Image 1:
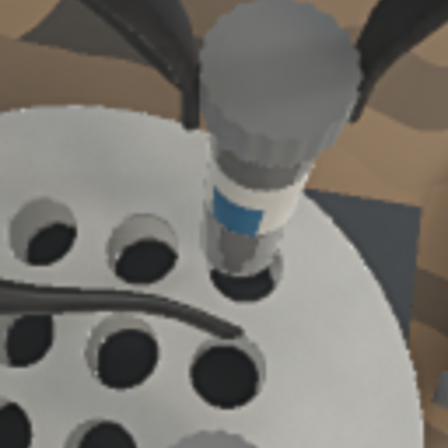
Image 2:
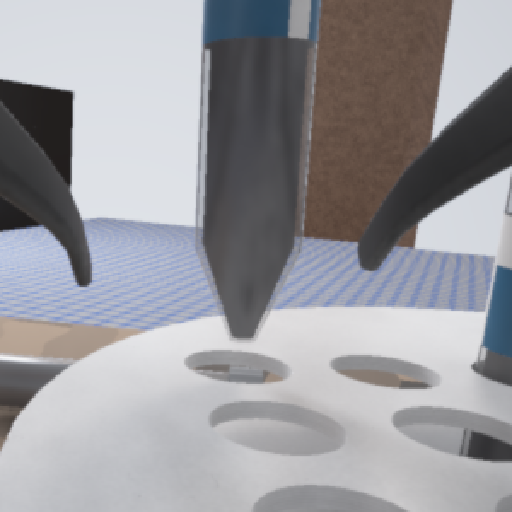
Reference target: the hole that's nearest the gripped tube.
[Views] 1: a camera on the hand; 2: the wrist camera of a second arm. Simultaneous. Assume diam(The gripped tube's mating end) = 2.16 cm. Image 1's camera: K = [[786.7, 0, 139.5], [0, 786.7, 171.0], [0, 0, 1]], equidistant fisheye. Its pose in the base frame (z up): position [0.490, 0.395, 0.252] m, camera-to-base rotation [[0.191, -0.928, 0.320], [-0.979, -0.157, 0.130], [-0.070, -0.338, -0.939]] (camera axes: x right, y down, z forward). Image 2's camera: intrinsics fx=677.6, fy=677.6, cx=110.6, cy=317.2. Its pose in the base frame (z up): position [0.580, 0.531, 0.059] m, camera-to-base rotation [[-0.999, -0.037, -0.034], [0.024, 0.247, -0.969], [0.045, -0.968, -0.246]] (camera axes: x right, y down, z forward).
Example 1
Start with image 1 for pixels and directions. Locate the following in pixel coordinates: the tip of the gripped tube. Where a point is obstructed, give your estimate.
(234, 257)

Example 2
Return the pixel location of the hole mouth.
(245, 266)

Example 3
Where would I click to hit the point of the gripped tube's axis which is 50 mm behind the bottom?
(248, 202)

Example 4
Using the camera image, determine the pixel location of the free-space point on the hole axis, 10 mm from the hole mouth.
(247, 258)

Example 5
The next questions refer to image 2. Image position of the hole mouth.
(237, 365)

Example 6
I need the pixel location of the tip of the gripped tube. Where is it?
(242, 339)

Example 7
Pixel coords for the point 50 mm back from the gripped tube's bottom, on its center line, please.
(256, 91)

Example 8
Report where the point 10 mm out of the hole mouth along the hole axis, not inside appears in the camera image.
(241, 321)

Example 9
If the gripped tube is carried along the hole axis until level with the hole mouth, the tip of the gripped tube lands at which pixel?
(239, 371)

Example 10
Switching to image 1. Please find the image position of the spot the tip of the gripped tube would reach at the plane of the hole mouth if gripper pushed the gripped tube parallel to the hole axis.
(233, 262)

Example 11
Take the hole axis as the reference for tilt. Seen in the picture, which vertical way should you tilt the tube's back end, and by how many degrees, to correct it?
Down, 2°

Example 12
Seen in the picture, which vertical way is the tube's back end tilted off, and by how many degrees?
Up, 2°

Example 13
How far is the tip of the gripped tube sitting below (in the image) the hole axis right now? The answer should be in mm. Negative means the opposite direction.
-1

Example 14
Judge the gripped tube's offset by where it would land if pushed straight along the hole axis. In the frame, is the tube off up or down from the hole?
up

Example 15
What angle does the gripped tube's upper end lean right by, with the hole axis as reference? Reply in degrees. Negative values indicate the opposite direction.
+1
